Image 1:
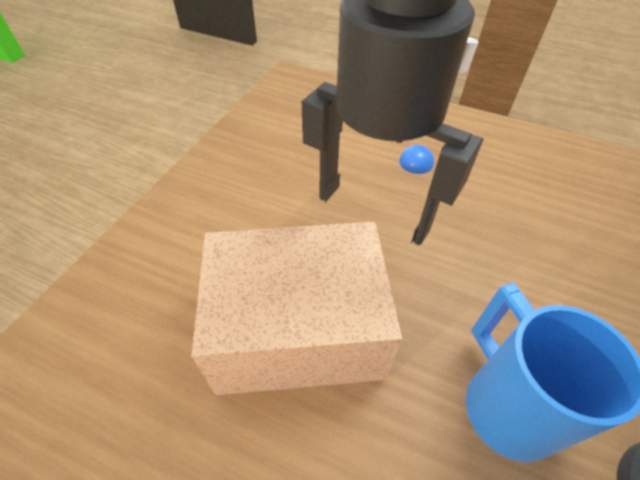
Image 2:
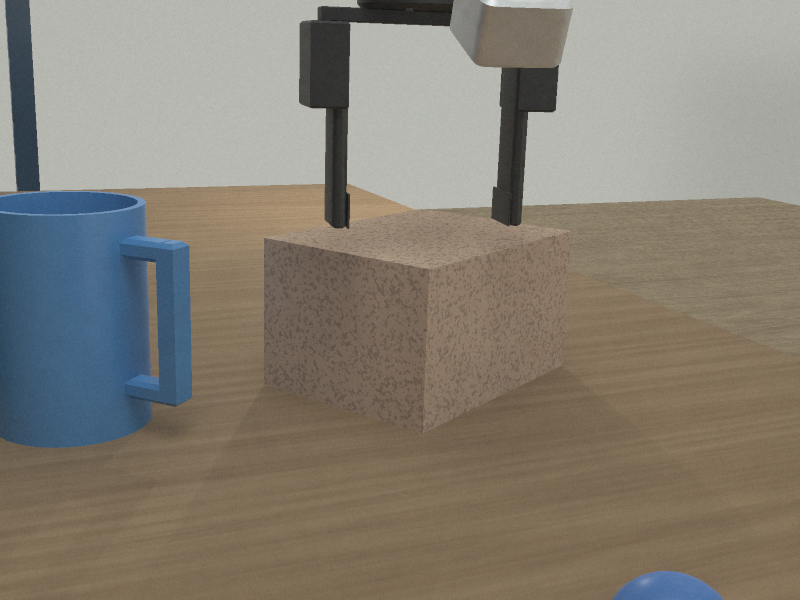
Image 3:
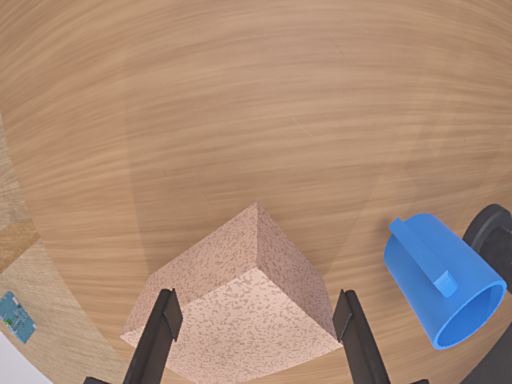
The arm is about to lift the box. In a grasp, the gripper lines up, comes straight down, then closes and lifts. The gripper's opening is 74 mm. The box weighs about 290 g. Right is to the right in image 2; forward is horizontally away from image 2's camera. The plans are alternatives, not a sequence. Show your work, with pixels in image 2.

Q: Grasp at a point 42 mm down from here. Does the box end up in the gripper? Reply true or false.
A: Open fingertips: [342, 314] and [494, 308]
Their height above the table: 57 mm
Way in: clear.
The fingers overlap it by 23 mm from their tips.
They meet a corner or a slope.
That's too steep for friction to hold.
Answer: false

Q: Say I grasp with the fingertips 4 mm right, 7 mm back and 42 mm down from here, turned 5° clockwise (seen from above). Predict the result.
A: Open fingertips: [350, 316] and [506, 313]
Their height above the table: 58 mm
Way in: clear.
The fingers overlap it by 22 mm from their tips.
They meet a corner or a slope.
That's too steep for friction to hold.
Answer: It slips out as the fingers close.

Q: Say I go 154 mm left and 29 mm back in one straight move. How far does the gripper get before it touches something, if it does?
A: Path of the gripper's tip: [423, 223] to [66, 223]
Height above the table: 99 mm to 99 mm
After 88 mm, a finger hits the mug at [126, 209].
Answer: About 88 mm
